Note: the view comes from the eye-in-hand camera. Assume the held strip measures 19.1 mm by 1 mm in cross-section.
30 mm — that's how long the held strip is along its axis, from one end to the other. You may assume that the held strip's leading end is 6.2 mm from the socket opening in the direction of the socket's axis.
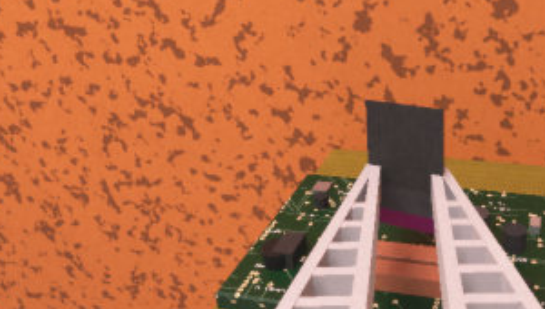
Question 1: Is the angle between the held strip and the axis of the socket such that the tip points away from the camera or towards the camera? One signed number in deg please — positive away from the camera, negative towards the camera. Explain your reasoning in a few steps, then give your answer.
Tip at [405, 226]
20 mm back along its center line: [404, 147]
If it were straight, that would be at [402, 152]
The difference has a component of 5.0 px away from the camera
At about 2.07 px/mm, that's 5.0 / 2.07 = 2.4 mm
Its rear end leans asin(2.4 / 20) = 7° that way, so its tip points towards the camera
=> -7
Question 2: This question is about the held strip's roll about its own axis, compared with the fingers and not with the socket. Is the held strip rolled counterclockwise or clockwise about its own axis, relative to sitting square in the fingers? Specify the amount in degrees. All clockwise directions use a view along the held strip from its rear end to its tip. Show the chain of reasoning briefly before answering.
Across its tip, its midline runs from [370, 219] to [442, 235]
Square in the fingers, that would run from [365, 227] to [446, 226]
So it's rolled about 27° clockwise
=> 27° clockwise
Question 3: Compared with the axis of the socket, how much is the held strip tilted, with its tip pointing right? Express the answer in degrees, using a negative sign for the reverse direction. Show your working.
Tip at [405, 226]
20 mm back along its center line: [404, 147]
If it were straight, that would be at [402, 152]
The difference has a component of 2.1 px right
At about 4.49 px/mm, that's 2.1 / 4.49 = 0.5 mm
Its rear end leans asin(0.5 / 20) = 1° that way, so its tip points left
=> -1
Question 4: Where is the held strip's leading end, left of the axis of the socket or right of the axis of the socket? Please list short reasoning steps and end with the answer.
Tip at [405, 226], socket at [412, 260]
Gap along the axis ≈ 6.2 mm
Pushed straight in, it lands at [406, 248]
Its miss has a component of 5.3 px left
Scale that way ≈ 4.19 px/mm
Offset = 5.3 / 4.19 = 1.3 mm
=> left
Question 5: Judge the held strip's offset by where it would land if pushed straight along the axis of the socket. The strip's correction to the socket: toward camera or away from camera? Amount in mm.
Toward camera, 4.9 mm.
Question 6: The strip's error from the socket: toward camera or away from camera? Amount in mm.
Away from camera, 4.9 mm.
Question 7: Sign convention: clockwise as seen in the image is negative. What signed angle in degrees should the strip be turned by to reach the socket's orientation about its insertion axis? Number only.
13
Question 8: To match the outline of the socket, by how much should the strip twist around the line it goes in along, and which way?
Anticlockwise, 13°.
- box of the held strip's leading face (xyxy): [369, 218, 443, 236]
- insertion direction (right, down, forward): [0.03, 0.87, 0.48]
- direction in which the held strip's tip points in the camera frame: [0.01, 0.93, 0.37]
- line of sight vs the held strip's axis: 62°
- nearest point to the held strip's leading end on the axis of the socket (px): [411, 238]
